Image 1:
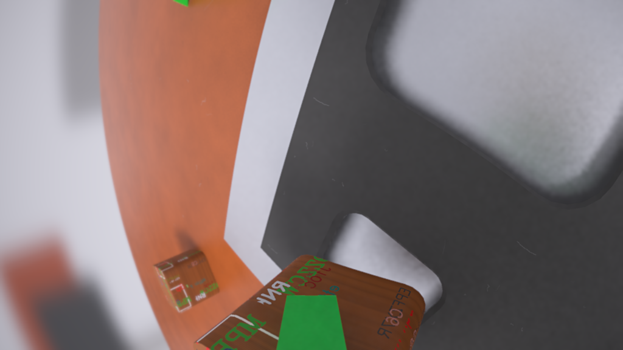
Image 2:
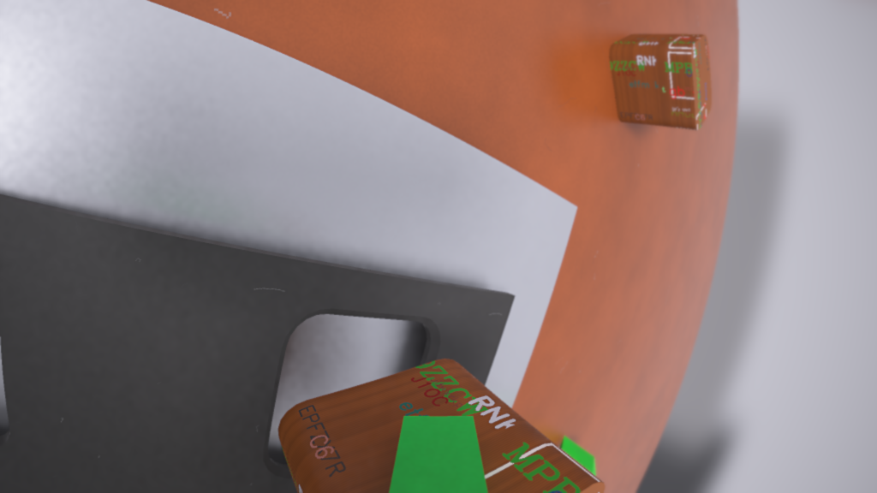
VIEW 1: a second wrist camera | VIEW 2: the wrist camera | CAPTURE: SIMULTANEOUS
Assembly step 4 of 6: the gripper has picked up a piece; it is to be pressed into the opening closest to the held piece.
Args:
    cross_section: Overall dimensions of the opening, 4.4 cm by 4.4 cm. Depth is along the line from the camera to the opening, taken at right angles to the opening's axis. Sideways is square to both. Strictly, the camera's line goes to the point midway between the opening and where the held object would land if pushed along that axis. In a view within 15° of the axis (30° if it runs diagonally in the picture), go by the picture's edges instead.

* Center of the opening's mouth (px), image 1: (368, 285)
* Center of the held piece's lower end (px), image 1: (351, 320)
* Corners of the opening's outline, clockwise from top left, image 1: (346, 205), (450, 290), (384, 347), (309, 278)
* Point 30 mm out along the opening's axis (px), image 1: (313, 335)
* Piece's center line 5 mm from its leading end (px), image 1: (344, 331)
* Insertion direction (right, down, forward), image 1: [0.66, -0.25, 0.70]
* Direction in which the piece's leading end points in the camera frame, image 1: [0.52, -0.28, 0.81]
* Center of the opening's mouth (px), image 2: (357, 399)
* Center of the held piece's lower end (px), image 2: (382, 451)
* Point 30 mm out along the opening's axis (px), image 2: (435, 467)
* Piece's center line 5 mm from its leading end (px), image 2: (392, 466)
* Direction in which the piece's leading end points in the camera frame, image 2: [-0.52, -0.28, 0.81]
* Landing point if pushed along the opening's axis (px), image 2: (340, 409)
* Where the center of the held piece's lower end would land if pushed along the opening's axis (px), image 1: (381, 290)

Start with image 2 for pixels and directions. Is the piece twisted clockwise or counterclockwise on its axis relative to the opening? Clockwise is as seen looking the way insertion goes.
Counterclockwise

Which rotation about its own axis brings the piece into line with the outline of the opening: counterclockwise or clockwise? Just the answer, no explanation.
Clockwise

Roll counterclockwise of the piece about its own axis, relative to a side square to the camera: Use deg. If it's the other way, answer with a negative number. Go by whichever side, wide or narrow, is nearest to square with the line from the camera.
-17.7

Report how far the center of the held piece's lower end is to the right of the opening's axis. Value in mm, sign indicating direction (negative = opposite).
-5.1

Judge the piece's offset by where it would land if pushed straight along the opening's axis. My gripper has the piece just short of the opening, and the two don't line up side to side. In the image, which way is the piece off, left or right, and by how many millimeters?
Left, 5.1 mm

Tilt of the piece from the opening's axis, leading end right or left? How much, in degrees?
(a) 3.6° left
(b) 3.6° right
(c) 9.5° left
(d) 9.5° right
d

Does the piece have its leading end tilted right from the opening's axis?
Yes

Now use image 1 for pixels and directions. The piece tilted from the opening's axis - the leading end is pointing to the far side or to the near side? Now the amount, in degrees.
Far side, 5.3°

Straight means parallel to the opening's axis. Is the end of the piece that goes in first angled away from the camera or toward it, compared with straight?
away

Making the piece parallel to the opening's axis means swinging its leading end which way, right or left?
Right

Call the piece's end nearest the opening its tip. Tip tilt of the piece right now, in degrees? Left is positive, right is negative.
+9.0°
